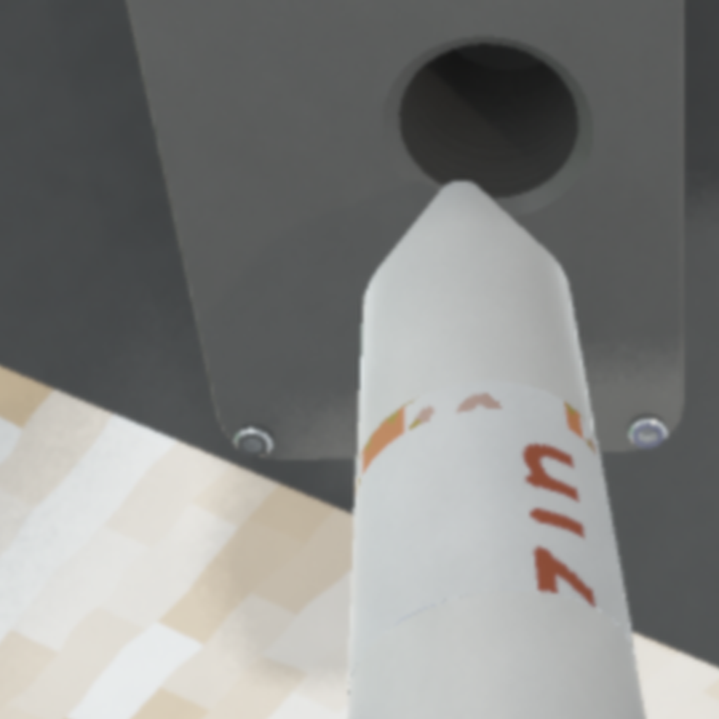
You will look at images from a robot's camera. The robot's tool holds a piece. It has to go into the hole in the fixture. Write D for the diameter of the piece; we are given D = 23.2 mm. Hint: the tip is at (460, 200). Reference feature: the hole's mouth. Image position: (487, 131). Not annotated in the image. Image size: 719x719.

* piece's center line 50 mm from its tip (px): (482, 518)
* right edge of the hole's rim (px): (577, 144)
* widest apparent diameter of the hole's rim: 182 px
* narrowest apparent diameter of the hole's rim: 155 px
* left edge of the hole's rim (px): (397, 117)
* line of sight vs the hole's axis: 31°
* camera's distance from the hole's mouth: 16.6 cm
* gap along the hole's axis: 9.2 mm
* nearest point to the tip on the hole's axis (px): (482, 168)
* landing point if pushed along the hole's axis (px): (467, 161)
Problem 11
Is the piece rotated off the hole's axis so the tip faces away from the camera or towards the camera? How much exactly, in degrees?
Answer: towards, 1°
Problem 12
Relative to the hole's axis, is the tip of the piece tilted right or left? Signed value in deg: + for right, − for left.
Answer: -8
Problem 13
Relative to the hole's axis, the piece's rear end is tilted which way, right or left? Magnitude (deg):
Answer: right, 8°
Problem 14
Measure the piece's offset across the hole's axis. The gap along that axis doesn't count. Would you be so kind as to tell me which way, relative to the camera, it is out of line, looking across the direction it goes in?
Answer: Away from the camera
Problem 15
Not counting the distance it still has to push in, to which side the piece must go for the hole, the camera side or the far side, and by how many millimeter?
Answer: To the camera side, 5.1 mm.
